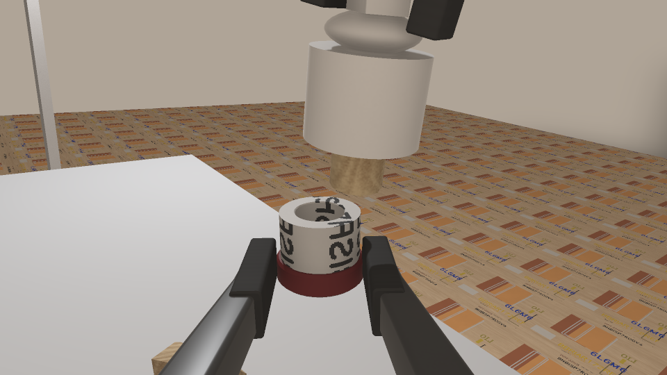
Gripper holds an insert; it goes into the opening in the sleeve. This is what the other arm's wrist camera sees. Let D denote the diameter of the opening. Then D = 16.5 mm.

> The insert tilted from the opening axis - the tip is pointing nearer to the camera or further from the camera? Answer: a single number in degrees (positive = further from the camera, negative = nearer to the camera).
3

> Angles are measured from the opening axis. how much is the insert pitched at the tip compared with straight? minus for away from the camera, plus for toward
-3°

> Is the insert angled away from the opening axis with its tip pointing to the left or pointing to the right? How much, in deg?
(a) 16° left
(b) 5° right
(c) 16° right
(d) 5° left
d

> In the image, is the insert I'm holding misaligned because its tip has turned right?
No

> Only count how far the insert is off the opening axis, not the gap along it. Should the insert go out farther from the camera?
Yes

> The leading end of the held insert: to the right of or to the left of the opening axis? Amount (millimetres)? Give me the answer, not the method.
Right, 11 mm
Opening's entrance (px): [319, 210]
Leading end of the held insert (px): [355, 185]
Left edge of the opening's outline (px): [295, 210]
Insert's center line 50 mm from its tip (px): [375, 12]
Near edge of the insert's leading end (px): [356, 195]
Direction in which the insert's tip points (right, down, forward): [-0.09, 0.92, 0.39]
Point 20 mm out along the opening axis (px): [319, 152]
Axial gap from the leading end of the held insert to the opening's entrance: 11 mm
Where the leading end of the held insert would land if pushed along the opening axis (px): [354, 219]
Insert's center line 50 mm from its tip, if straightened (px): [358, 11]
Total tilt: 6°
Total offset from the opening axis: 13 mm
